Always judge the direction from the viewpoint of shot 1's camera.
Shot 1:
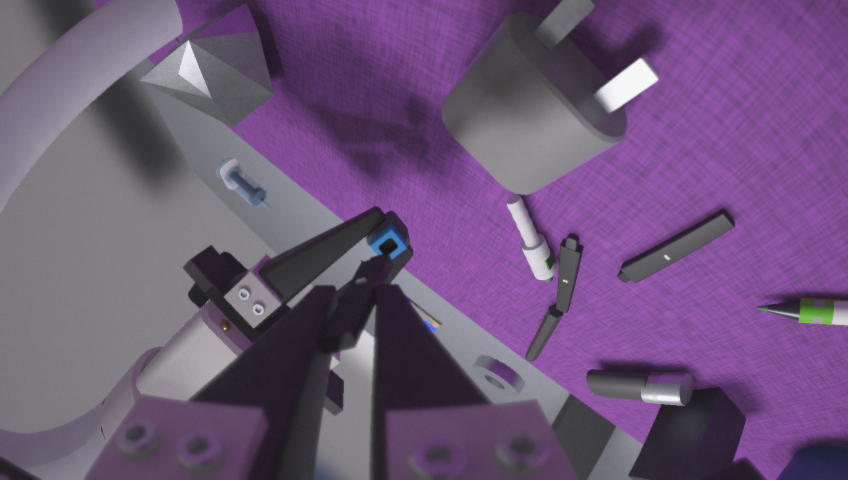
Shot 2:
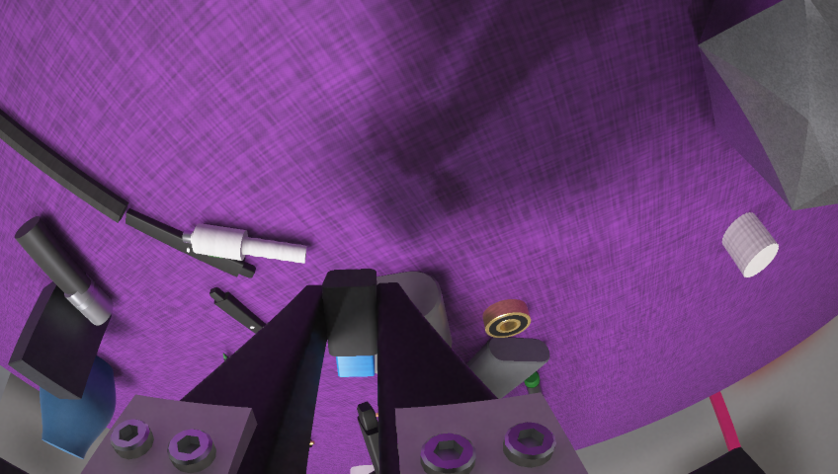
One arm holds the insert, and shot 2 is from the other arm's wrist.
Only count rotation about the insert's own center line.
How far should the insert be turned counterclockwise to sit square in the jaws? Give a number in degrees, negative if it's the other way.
-18
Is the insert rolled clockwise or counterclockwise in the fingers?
Counterclockwise
